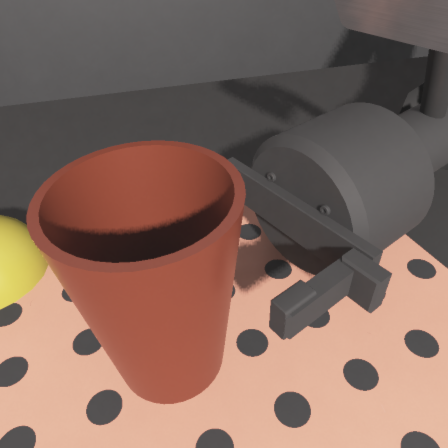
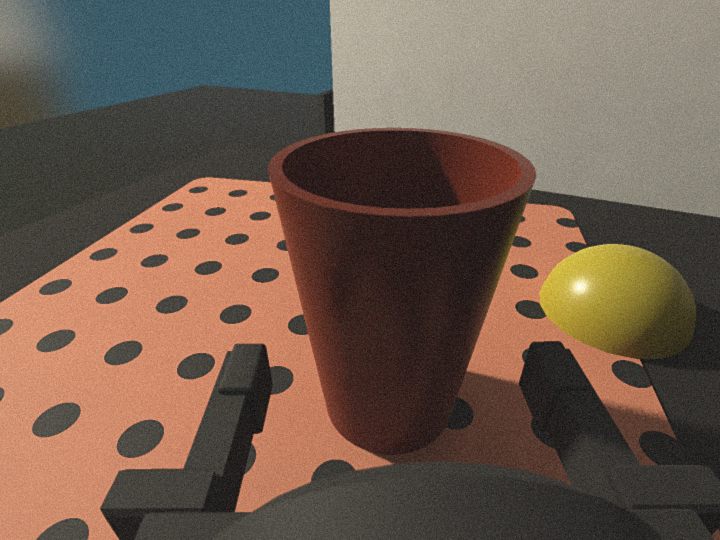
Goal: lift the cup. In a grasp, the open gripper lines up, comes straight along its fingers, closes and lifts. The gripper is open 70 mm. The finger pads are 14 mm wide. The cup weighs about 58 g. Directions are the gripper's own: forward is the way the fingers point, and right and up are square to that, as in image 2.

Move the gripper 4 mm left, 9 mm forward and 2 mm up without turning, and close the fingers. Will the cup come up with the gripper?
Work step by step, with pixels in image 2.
Open fingertips: (261, 337) and (500, 335)
Their height above the table: 47 mm
Way in: clear.
The fingers overlap it by 13 mm from their tips.
They meet a corner or a slope.
That's too steep for friction to hold.
Answer: No.

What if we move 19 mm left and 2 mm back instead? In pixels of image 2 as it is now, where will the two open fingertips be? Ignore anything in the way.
(198, 369) and (455, 367)

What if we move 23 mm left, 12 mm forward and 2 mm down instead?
(201, 340) and (432, 339)

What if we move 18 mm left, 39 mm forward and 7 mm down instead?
(241, 301) and (433, 299)

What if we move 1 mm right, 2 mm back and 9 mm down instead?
(275, 391) and (521, 390)
